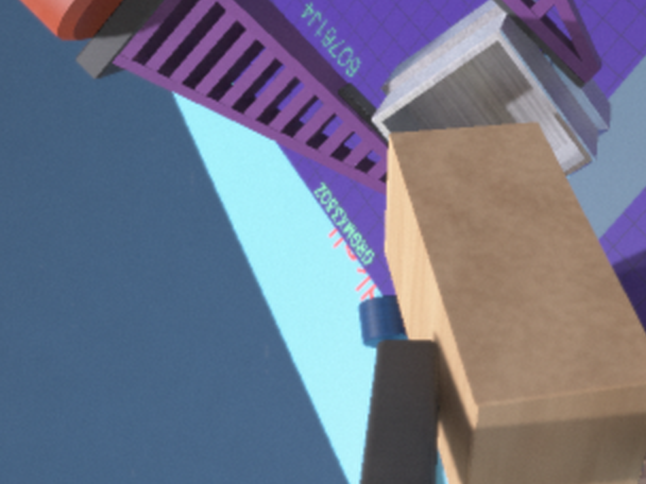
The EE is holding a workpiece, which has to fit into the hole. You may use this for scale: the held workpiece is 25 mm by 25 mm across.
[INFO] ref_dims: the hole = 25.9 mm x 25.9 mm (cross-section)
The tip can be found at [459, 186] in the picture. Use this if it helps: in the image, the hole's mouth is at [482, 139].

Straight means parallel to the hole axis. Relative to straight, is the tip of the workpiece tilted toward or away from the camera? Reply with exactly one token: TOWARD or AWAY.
TOWARD
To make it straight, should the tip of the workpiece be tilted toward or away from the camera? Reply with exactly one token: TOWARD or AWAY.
AWAY
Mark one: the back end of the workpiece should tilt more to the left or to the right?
left
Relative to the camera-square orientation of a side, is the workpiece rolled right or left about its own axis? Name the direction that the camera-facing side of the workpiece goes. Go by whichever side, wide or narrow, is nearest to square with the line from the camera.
right
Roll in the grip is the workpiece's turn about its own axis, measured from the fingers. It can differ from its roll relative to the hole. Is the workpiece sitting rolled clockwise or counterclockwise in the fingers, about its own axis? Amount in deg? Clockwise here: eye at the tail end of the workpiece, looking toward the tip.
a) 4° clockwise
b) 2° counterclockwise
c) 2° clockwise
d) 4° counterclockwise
a
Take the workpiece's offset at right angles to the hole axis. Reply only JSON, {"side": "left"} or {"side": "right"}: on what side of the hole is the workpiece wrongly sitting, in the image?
{"side": "left"}
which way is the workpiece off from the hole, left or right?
left
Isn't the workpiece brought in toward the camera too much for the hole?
No
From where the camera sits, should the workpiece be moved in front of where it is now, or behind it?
in front
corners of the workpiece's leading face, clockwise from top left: [388, 132], [537, 120], [521, 235], [384, 249]
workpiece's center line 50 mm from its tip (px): [544, 411]
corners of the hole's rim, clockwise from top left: [381, 121], [498, 39], [585, 158], [468, 232]
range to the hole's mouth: 19.2 cm
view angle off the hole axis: 21°
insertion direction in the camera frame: [0.14, -0.38, 0.92]
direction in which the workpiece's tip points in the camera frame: [-0.24, -0.61, 0.75]
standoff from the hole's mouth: 10.4 mm
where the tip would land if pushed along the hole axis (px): [467, 165]
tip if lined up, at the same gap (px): [474, 160]
